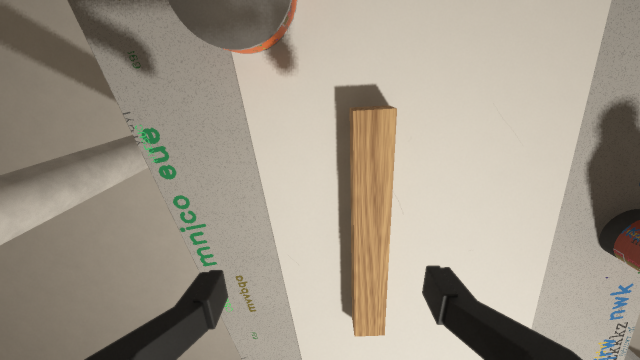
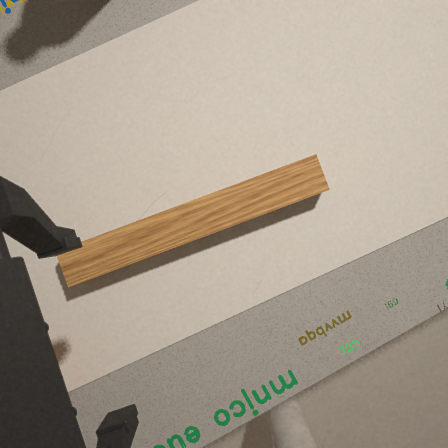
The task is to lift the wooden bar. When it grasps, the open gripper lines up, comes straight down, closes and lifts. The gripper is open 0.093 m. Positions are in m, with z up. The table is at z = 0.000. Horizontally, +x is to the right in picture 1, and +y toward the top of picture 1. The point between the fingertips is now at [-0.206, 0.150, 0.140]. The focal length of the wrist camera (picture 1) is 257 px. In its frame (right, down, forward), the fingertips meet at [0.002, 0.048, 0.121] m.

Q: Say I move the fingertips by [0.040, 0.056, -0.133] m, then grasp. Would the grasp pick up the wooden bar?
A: Yes.

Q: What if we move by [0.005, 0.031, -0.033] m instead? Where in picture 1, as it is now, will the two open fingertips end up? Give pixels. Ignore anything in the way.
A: [247, 193] and [417, 189]

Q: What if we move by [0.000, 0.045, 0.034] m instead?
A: [163, 249] and [493, 242]

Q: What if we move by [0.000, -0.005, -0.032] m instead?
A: [245, 250] and [401, 247]

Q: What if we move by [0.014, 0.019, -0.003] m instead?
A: [253, 247] and [459, 242]

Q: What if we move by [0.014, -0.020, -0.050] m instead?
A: [275, 252] and [412, 249]

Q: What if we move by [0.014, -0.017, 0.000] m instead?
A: [258, 310] and [446, 306]

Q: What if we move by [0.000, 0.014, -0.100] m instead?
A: [265, 178] and [380, 176]
